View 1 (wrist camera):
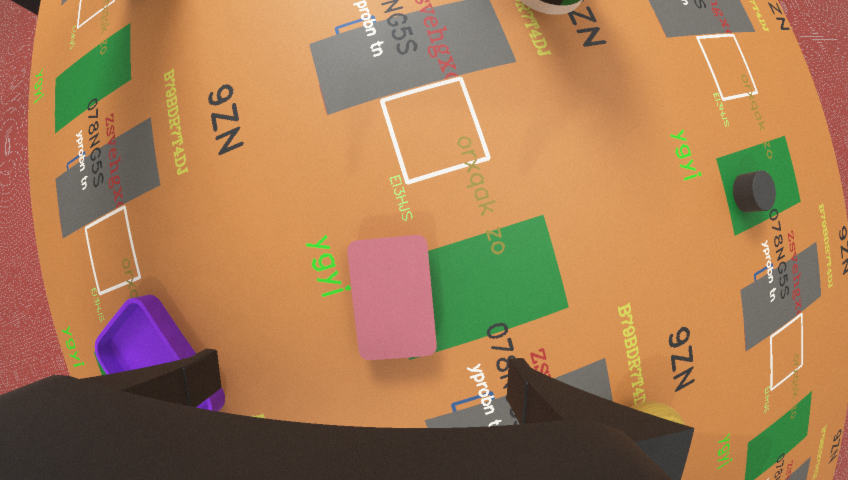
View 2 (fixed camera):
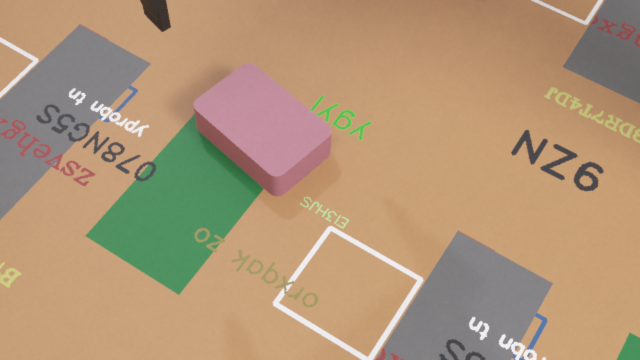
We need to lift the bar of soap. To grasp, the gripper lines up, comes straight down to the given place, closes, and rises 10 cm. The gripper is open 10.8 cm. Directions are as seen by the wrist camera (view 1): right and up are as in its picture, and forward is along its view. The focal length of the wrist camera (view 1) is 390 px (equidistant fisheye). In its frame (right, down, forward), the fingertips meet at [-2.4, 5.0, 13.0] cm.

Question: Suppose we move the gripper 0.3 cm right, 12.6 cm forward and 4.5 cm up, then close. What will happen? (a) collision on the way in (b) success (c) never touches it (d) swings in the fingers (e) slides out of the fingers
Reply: b

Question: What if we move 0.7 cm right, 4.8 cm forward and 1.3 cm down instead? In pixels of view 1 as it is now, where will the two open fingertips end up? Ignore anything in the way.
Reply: [280, 366] and [500, 370]

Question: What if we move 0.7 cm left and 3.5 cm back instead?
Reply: [152, 397] and [506, 423]

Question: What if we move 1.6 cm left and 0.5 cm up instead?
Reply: [185, 352] and [462, 367]

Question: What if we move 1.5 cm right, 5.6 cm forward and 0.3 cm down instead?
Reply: [299, 343] and [514, 344]

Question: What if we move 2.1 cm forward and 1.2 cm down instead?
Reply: [244, 380] and [495, 388]

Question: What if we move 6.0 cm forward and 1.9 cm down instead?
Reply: [276, 368] and [481, 373]

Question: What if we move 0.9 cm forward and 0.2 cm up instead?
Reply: [229, 357] and [503, 366]

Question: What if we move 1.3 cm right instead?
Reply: [250, 371] and [543, 376]
